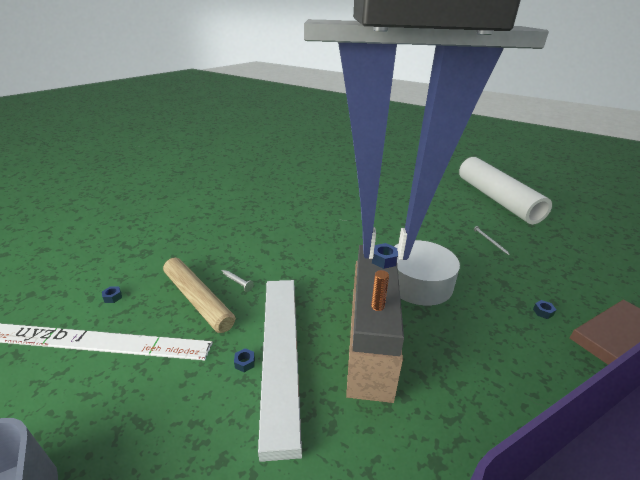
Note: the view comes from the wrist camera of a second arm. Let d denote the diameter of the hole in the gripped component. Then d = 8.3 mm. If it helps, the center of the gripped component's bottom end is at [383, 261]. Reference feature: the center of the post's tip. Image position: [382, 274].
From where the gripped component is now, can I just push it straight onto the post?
Yes. It's lined up and straight, so guide it straight on.
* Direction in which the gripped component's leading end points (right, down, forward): [-0.03, 0.84, 0.54]
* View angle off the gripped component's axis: 55°
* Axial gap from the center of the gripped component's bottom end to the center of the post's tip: 9 mm
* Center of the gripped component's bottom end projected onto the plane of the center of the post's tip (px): [382, 274]
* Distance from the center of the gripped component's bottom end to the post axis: 0 mm
